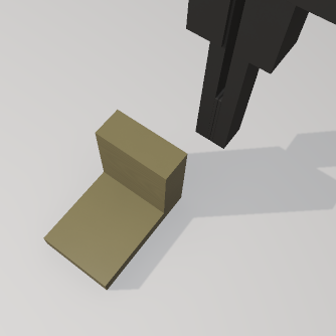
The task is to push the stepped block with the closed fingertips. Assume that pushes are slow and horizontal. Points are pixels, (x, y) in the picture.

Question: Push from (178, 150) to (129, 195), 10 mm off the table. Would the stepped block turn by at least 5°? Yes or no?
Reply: No
